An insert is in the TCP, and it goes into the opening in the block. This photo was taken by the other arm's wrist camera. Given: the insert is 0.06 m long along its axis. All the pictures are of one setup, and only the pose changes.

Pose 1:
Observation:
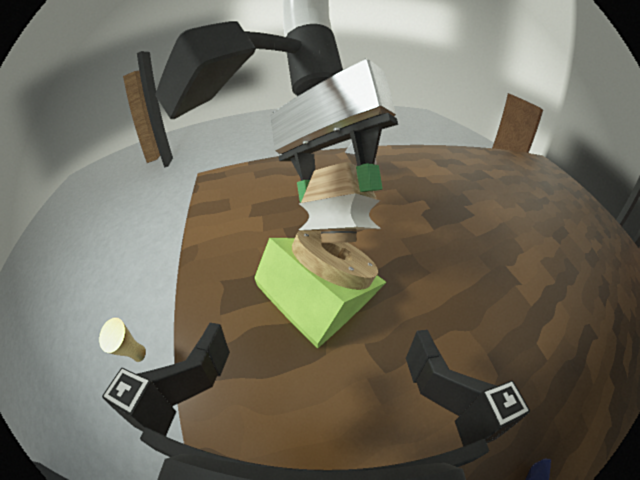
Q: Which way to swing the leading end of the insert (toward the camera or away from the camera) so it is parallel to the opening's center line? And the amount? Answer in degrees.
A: Away, 15°
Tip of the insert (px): [339, 242]
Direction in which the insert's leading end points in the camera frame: [0.01, 1.00, -0.01]

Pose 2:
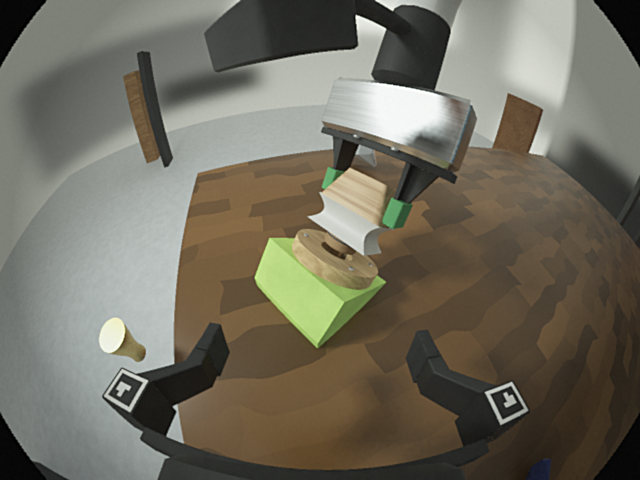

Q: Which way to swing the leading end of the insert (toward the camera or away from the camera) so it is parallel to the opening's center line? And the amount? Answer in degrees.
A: 0°
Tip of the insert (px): [339, 246]
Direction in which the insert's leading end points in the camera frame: [-0.42, 0.86, 0.30]

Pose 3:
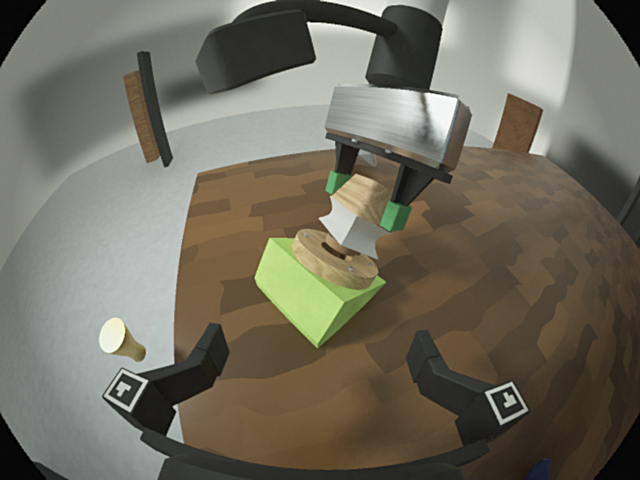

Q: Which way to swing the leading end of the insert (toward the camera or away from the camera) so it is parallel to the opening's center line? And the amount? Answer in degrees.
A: Away, 3°
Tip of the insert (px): [340, 247]
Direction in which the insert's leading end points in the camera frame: [-0.45, 0.86, 0.26]

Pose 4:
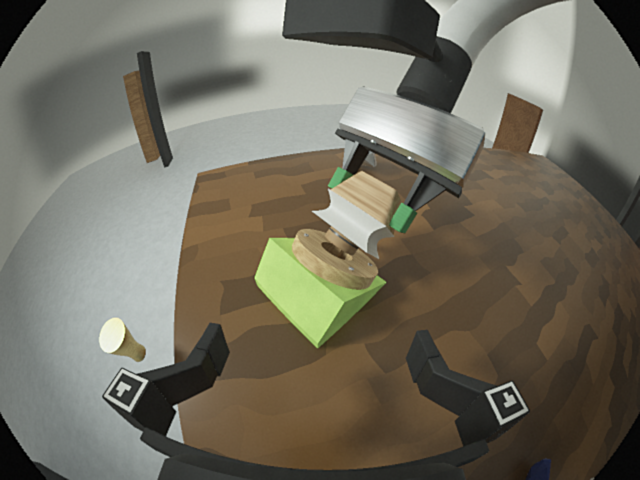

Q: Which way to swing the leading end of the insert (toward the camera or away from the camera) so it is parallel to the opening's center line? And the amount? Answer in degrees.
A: Away, 11°
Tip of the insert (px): [338, 245]
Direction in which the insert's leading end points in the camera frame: [-0.57, 0.81, 0.13]

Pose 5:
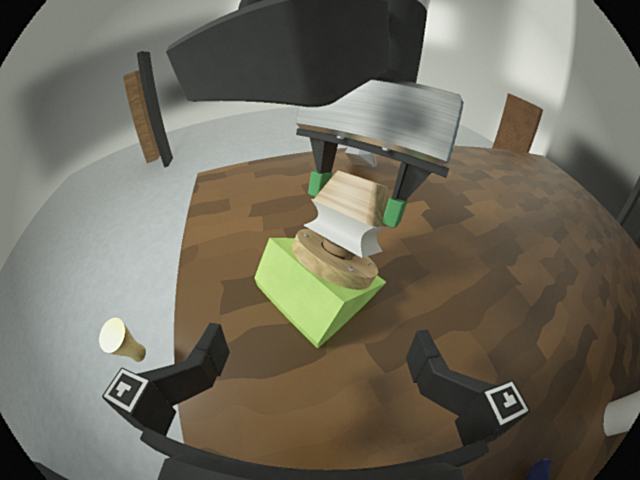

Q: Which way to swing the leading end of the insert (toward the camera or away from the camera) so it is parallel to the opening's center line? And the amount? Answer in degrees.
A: Toward, 3°
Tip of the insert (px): [339, 249]
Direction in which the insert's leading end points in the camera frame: [-0.28, 0.90, 0.32]
